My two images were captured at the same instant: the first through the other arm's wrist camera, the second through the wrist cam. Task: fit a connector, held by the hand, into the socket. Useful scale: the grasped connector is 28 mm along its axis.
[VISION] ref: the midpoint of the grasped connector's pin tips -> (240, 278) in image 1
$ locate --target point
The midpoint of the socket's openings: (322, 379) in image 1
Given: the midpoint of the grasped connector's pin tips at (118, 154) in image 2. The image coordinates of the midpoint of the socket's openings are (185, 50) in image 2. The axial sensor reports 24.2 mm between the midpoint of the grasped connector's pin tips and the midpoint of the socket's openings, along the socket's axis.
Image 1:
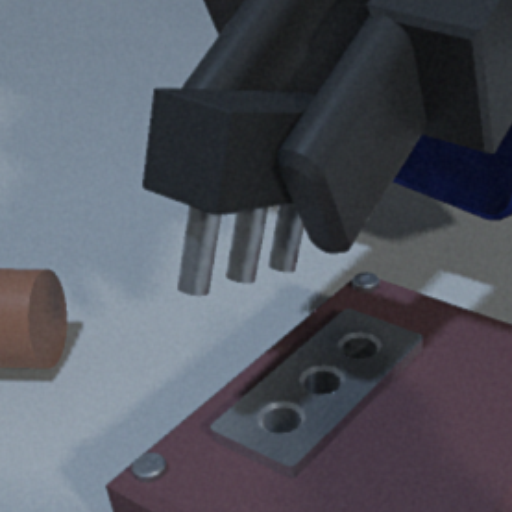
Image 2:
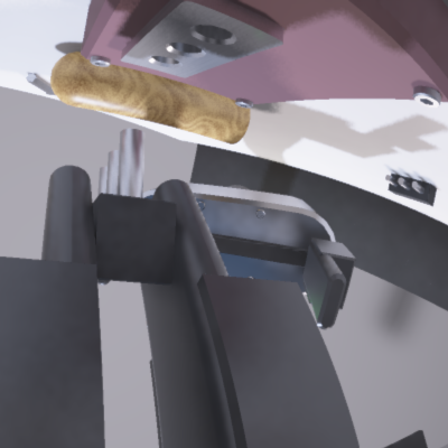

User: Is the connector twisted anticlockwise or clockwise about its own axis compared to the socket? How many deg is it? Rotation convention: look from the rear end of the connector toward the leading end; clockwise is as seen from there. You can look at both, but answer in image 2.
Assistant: 2.9° anticlockwise

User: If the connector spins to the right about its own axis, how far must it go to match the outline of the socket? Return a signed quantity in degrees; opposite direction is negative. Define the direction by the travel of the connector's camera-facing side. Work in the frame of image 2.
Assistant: +2.9

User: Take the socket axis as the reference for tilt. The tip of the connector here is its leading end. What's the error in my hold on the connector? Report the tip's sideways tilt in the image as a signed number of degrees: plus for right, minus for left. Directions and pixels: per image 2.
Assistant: -8.1°

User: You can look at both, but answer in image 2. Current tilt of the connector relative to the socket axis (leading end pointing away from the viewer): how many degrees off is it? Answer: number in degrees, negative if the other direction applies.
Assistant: +19.8

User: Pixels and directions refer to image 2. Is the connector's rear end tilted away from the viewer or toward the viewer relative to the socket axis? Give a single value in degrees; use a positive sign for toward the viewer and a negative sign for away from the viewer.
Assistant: +19.8

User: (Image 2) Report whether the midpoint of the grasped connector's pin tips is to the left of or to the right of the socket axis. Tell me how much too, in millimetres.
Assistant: 10.1 mm left

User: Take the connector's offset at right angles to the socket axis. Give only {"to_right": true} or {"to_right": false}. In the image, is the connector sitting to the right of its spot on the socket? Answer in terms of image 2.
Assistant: {"to_right": false}

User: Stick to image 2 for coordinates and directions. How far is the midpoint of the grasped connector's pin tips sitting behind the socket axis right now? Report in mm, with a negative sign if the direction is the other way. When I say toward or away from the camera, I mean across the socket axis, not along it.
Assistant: +7.3

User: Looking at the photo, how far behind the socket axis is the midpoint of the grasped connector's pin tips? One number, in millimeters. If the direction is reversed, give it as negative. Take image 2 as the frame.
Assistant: +7.3
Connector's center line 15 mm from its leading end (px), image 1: (256, 184)
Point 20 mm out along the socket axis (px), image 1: (316, 285)
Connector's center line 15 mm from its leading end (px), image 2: (115, 220)
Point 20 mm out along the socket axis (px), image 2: (170, 143)
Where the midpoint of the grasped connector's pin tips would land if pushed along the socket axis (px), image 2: (136, 51)
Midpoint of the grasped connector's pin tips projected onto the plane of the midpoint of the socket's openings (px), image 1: (254, 394)

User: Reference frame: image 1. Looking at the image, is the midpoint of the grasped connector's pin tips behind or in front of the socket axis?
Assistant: In front

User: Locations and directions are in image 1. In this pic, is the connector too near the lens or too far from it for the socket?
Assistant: Too near
